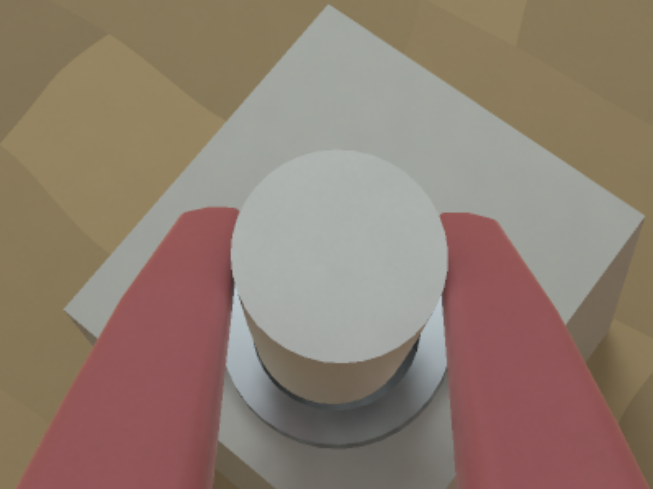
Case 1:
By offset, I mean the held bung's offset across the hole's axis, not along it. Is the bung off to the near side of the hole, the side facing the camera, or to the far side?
near
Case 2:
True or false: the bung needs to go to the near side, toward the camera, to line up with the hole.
False
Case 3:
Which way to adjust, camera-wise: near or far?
Far.
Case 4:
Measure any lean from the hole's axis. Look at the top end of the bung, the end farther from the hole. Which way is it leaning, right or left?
Right
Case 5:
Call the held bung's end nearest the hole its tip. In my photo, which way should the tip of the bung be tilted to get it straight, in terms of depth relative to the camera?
Toward the camera
